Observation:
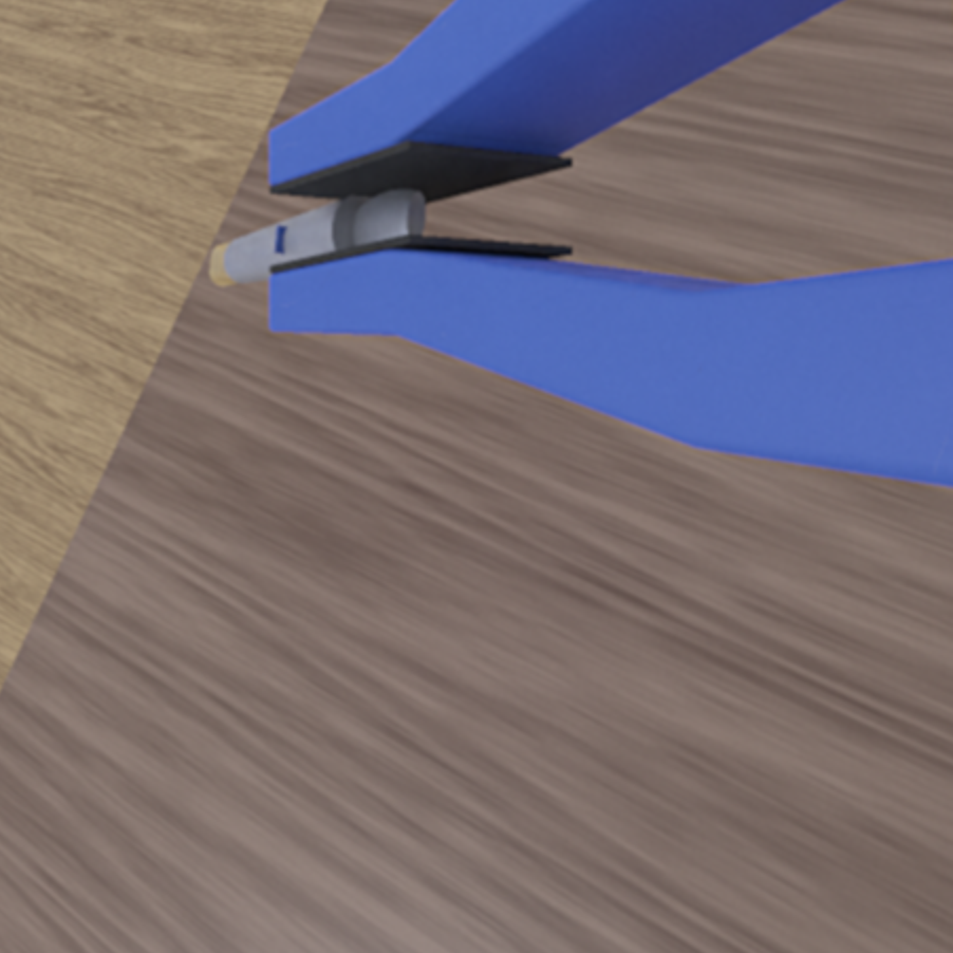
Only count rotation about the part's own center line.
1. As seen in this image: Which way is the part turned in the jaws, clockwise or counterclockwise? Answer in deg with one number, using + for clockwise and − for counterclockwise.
6
